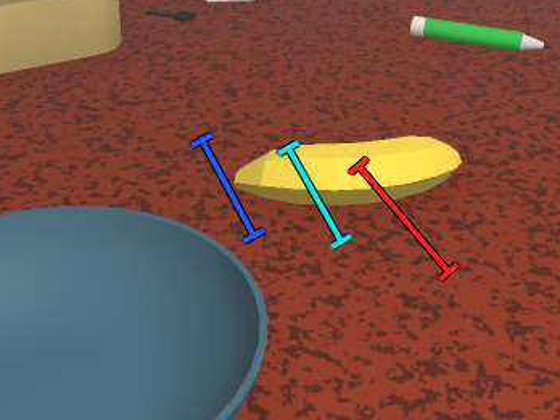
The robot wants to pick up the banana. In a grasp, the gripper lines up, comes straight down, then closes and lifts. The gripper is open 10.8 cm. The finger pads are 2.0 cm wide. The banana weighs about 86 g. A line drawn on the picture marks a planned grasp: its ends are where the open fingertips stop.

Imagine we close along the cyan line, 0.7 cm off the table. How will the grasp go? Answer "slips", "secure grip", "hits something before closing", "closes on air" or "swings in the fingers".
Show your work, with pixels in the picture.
Open fingertips: (288, 148) and (341, 241)
Way in: clear.
The fingers overlap it by 2.4 cm from their tips.
Width at the pads: 3.9 cm
Once gripped, the pads press on it about 5° from head-on.
Weight: about 86 g
Center of mass: (359, 170), 3.2 cm horizontally from the middle of where it's gripped
The pads can hold that.
Answer: secure grip
